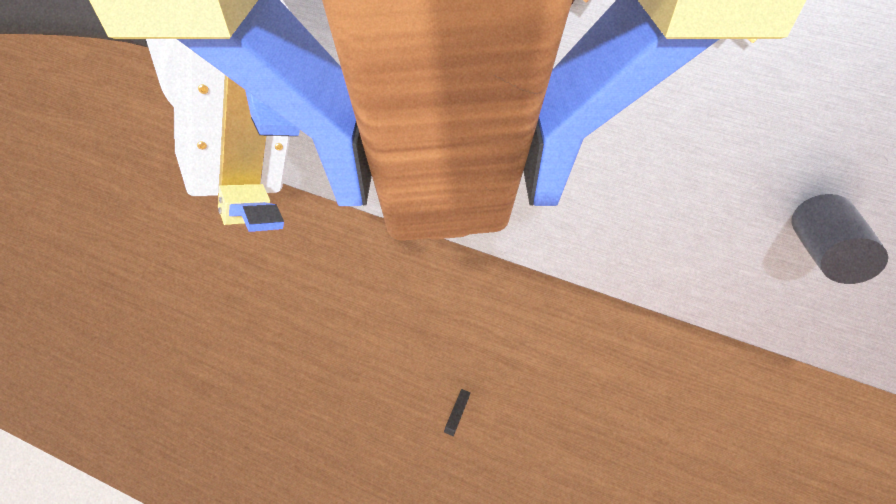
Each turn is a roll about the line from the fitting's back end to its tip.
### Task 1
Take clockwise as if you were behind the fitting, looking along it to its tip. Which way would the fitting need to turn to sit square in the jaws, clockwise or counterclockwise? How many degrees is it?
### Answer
6 degrees clockwise
